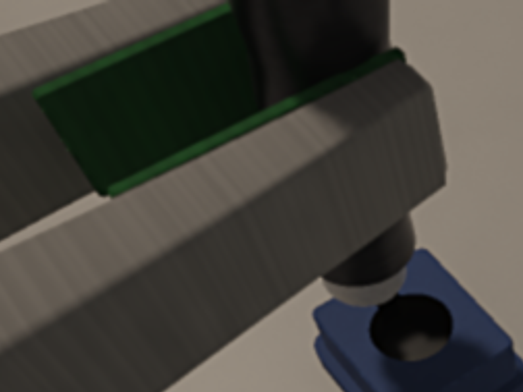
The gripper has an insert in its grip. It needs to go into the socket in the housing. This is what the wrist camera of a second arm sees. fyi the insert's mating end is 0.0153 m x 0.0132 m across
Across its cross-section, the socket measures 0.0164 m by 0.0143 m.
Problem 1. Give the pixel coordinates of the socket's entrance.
(411, 326)
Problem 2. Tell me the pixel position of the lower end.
(363, 273)
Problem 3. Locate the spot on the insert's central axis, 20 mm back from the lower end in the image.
(346, 181)
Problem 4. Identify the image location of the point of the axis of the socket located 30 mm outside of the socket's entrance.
(371, 191)
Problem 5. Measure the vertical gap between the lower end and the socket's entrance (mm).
12.4
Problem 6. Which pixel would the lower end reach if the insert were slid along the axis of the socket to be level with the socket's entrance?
(380, 322)
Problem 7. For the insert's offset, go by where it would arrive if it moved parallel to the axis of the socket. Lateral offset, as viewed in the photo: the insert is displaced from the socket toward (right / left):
Left
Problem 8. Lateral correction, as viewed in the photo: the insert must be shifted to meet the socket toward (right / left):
Right
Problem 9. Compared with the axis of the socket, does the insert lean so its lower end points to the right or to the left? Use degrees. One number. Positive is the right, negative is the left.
-5
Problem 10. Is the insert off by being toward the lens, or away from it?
Away from the lens, 2.5 mm.
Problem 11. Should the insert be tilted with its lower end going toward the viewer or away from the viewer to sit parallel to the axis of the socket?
Toward
